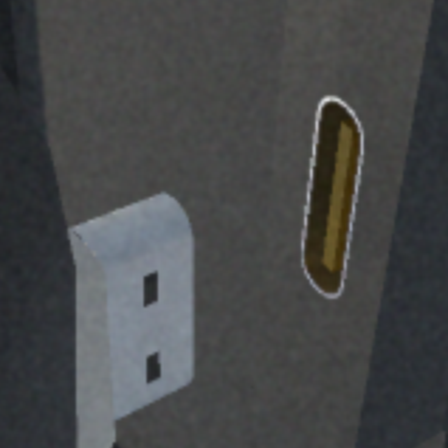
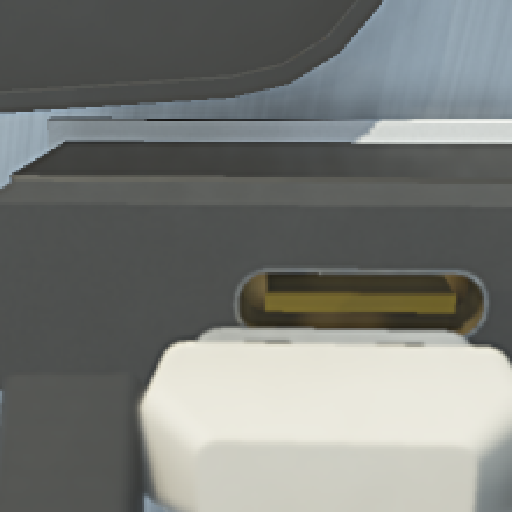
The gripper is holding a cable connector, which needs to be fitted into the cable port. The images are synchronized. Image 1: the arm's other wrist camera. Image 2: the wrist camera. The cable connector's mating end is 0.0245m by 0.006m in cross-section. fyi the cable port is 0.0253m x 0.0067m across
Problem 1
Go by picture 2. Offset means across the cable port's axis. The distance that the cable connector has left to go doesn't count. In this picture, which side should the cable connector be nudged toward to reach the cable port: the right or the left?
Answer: It should be nudged toward the right.
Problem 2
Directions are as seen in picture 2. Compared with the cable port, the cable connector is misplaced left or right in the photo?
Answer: Left
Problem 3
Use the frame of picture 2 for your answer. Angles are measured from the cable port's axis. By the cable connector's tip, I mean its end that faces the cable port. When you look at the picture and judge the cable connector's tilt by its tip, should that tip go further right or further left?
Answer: The tip should go further left.
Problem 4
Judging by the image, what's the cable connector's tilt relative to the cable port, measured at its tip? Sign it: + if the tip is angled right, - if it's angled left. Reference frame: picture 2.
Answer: 2°
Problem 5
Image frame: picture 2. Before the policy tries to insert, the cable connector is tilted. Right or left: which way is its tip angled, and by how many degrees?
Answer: Right, 2 degrees
